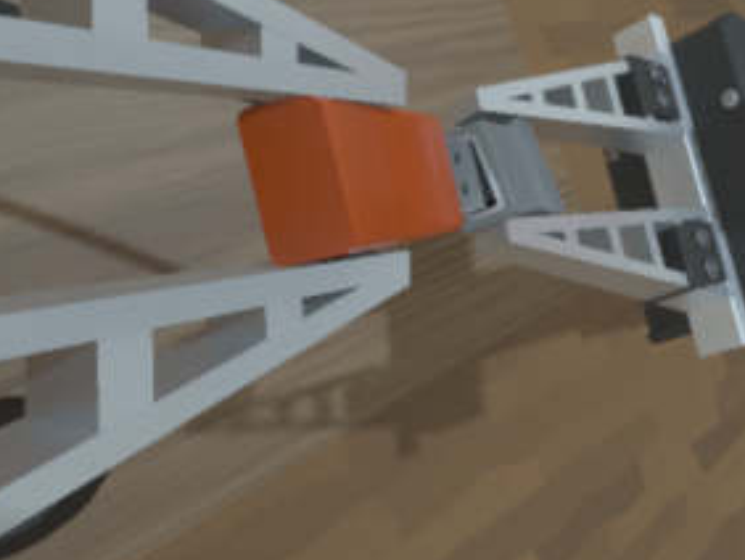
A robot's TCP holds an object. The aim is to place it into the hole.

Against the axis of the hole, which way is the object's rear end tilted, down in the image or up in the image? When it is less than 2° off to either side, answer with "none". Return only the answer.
none

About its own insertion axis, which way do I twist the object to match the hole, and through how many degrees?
Counterclockwise, through 9 degrees.

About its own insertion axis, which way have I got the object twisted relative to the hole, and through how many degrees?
Clockwise, through 9 degrees.

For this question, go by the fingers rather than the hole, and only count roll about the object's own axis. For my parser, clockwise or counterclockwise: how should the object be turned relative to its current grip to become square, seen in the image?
clockwise

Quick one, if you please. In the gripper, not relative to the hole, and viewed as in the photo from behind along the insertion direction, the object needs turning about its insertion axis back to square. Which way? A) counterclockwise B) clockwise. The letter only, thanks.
B

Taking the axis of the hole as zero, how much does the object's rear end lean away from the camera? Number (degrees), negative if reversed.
2
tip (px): (464, 176)
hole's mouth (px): (471, 177)
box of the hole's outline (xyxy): [443, 138, 499, 215]
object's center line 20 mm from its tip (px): (391, 178)
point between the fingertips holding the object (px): (384, 178)
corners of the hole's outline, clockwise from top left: (443, 149), (471, 138), (499, 204), (471, 215)
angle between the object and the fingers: 22°
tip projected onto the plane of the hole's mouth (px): (471, 176)
